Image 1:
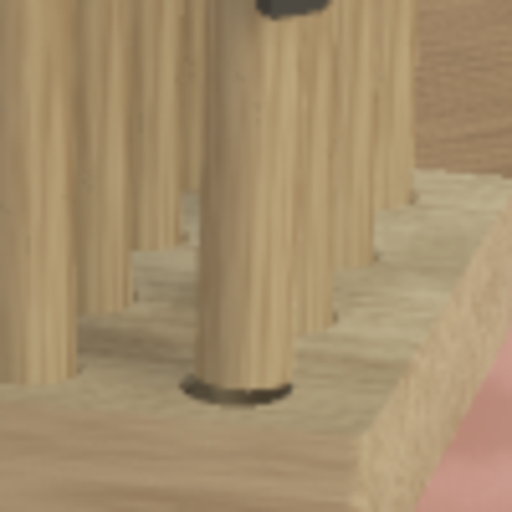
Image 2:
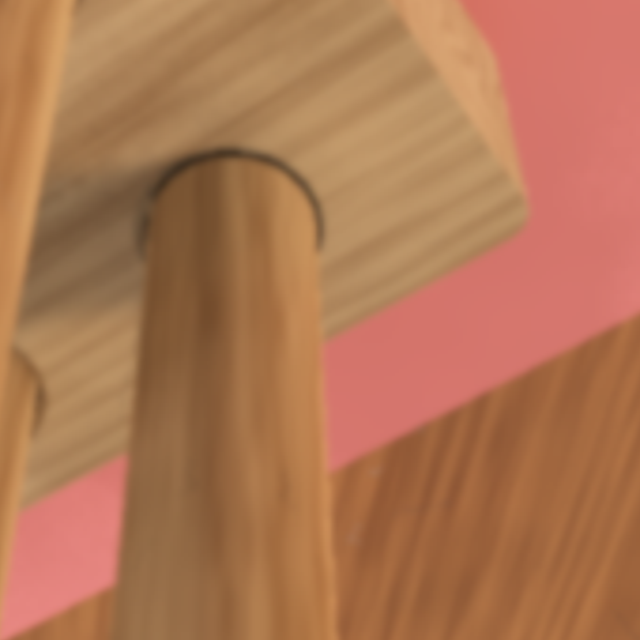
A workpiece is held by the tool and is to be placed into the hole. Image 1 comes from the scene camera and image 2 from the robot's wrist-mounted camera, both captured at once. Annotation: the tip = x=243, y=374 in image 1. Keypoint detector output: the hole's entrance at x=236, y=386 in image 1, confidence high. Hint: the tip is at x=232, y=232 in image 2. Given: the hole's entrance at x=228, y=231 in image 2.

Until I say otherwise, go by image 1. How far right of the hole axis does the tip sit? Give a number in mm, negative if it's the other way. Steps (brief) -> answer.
Tip at x=243, y=374, hole at x=236, y=386
Gap along the axis ≈ 1.9 mm
Pushed straight in, it lands at x=243, y=385
Its miss has a component of 7.1 px right
Scale that way ≈ 6.5 px/mm
Offset = 7.1 / 6.5 = 1.1 mm
Answer: +1.1
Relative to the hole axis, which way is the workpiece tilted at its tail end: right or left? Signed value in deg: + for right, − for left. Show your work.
Tip at x=243, y=374
50 mm back along its center line: x=254, y=59
If it were straight, that would be at x=246, y=61
The difference has a component of 8.3 px right
At about 6.71 px/mm, that's 8.3 / 6.71 = 1.2 mm
Its tail end leans asin(1.2 / 50) = 1° that way, so its tip points left
Answer: +1
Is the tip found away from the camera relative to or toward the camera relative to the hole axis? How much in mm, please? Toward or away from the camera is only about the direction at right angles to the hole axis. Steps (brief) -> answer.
Image 1: tip at x=243, y=374, hole at x=236, y=386
Image 2: tip at x=232, y=232, hole at x=228, y=231
Let g be the gap along the axis, d the offset away from image 1's camera, and s the offset to the right in image 1
s ≈ 1.1 mm
In image 1 it looks 1.9 mm out along the axis: 0.94 g + 0.35 d = 1.9
In image 2 it looks 0.4 mm across the axis (right is positive): -0.77 d + 0.64 s = 0.4
Solving: g = 1.9 mm, d = 0.4 mm
Answer: away, 0.4 mm
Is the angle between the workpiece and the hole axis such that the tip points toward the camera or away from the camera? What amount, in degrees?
toward, 1°
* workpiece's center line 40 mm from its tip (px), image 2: x=225, y=521
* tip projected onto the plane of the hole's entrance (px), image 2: x=232, y=221
